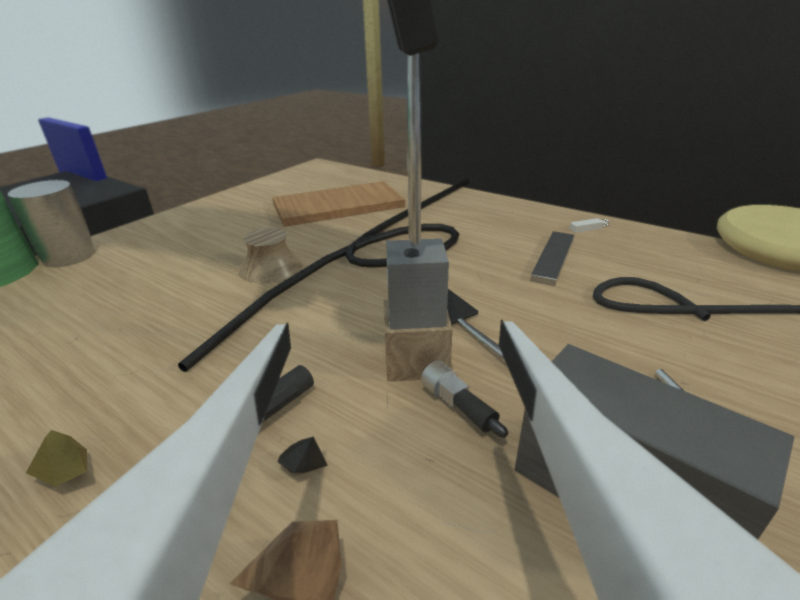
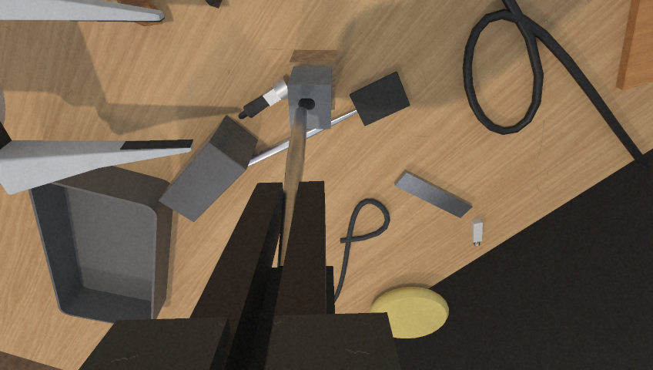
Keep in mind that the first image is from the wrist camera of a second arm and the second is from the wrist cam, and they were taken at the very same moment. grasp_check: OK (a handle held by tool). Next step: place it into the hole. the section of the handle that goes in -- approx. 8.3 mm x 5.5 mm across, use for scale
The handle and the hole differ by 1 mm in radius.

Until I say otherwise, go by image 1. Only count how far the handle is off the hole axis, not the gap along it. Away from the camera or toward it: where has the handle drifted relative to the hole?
Toward it

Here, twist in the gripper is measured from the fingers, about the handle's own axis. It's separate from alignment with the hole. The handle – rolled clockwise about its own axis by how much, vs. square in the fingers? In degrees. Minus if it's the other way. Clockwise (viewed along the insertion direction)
0

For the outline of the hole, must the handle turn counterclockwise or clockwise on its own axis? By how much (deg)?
Clockwise, 2°

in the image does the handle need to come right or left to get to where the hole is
left

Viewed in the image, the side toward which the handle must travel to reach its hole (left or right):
Left

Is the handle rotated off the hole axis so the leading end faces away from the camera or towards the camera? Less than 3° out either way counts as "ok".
ok
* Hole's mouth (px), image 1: (411, 252)
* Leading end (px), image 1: (414, 245)
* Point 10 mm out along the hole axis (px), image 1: (411, 233)
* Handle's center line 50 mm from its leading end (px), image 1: (414, 133)
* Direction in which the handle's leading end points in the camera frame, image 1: [0.02, 0.86, 0.50]
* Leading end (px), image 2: (301, 109)
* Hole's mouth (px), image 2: (306, 104)
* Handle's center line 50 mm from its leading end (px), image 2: (296, 152)
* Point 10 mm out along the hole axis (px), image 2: (305, 110)
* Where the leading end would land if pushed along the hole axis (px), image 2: (302, 106)
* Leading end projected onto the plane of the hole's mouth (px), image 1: (414, 255)
